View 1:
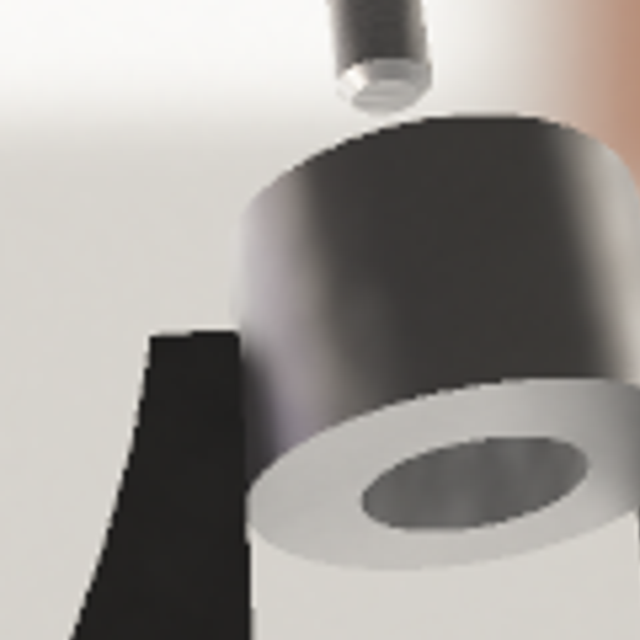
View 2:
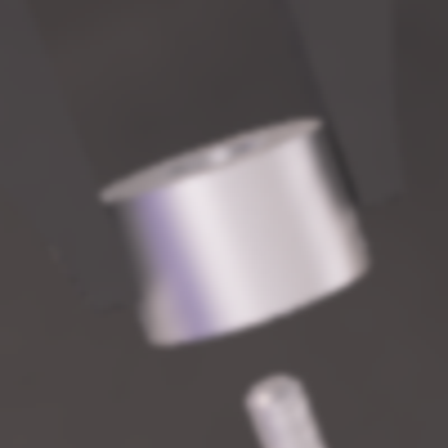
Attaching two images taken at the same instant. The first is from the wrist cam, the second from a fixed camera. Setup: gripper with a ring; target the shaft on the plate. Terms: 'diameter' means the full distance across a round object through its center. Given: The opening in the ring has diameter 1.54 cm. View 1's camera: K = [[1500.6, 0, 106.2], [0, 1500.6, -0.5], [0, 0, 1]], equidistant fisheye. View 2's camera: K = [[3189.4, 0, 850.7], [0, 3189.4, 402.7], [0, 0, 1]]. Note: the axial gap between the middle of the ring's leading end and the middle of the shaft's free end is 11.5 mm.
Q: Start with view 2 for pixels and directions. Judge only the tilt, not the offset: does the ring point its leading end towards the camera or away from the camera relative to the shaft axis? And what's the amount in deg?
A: towards, 8°
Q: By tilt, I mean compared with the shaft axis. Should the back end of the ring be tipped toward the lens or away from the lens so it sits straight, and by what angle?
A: Toward the lens, 8°
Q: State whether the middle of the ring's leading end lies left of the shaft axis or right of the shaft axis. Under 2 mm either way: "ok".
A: right
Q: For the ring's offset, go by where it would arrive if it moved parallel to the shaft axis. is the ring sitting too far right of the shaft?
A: yes
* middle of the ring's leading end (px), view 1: (433, 239)
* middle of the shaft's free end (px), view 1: (385, 97)
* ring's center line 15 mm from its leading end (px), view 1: (464, 422)
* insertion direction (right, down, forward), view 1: [0.00, -0.83, 0.56]
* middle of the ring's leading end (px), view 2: (261, 301)
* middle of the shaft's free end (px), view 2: (270, 385)
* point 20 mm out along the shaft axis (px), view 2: (219, 249)
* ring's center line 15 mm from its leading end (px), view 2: (221, 195)
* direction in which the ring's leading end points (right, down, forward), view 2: [0.30, 0.92, 0.24]
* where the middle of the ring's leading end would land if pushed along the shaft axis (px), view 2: (290, 379)
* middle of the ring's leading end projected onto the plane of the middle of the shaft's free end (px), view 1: (416, 103)
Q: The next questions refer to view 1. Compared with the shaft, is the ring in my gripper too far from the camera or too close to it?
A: It's too far from the camera.
